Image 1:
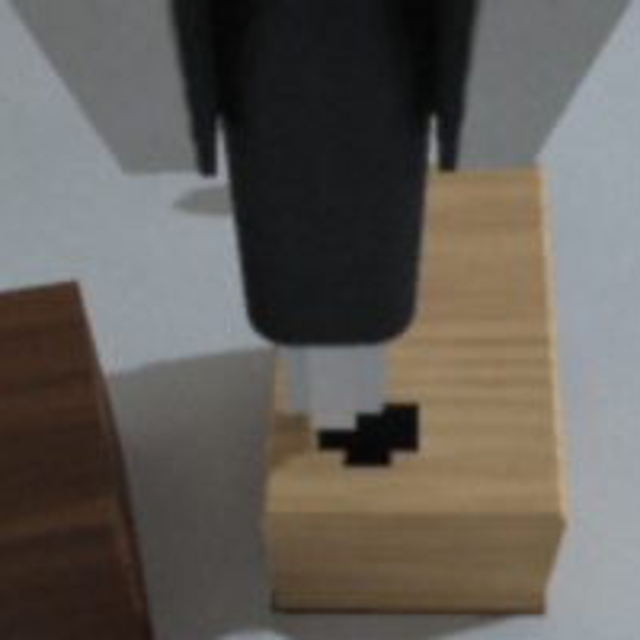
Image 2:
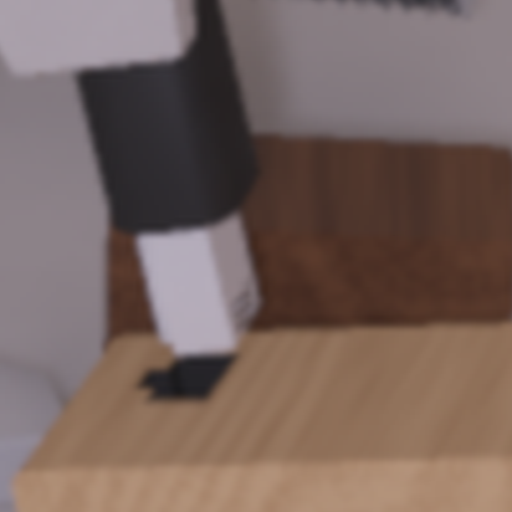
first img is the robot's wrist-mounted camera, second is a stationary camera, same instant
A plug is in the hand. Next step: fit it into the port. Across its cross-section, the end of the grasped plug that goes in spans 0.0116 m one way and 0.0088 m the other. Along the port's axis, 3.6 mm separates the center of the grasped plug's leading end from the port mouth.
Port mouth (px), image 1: [367, 427]
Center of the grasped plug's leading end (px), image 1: [332, 390]
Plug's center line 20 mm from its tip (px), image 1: [329, 254]
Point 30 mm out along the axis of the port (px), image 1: [365, 206]
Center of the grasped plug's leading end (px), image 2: [217, 330]
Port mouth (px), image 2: [192, 377]
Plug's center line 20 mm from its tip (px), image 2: [176, 159]
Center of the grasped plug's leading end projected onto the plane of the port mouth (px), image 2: [223, 360]
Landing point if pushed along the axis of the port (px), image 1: [334, 411]

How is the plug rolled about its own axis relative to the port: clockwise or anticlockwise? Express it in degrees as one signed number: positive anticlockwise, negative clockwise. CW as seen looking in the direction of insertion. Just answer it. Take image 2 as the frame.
3

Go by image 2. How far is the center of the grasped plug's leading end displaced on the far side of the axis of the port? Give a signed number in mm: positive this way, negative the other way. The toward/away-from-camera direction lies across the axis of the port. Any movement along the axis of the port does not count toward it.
3

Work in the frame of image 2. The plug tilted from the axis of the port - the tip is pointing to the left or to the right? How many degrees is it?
3° right

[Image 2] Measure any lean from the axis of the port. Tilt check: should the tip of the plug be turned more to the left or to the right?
left

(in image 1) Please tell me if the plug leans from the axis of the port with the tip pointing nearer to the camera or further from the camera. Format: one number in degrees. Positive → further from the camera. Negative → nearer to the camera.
3
